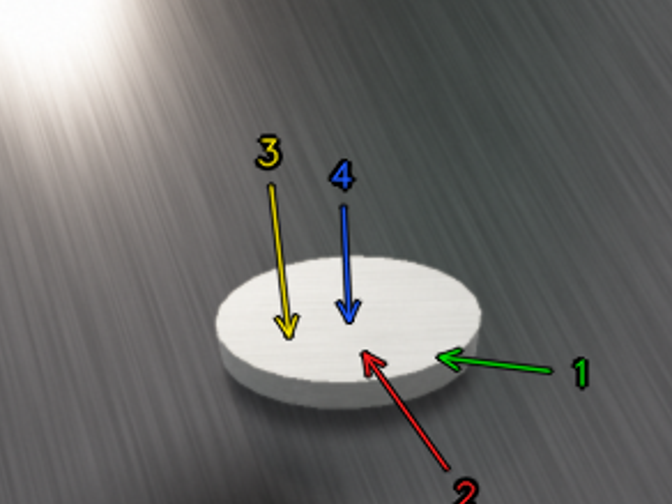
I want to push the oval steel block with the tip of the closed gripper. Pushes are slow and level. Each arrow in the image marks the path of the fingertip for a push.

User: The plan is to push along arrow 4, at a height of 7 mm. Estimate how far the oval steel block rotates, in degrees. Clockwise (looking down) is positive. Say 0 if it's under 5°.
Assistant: 0
